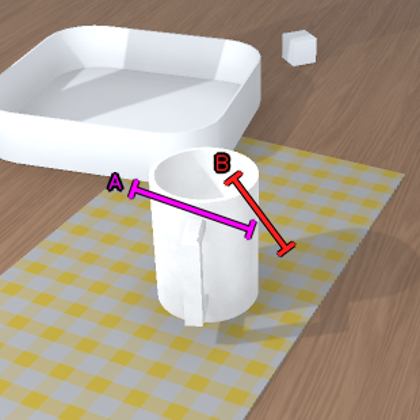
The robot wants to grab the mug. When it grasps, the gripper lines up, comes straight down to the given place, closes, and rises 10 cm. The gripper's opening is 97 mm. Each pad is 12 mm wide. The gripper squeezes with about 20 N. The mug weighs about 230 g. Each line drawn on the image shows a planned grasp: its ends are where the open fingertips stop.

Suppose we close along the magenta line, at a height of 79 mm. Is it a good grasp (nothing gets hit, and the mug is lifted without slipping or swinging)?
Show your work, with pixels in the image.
Open fingertips: [133, 188] and [250, 229]
Way in: clear.
The fingers overlap it by 21 mm from their tips.
Width at the pads: 70 mm
Once gripped, the pads press on it about 5° from head-on.
Weight: about 230 g
Center of mass: [205, 246], 9 mm horizontally from the middle of where it's gripped
The pads can hold that.
Answer: Yes.
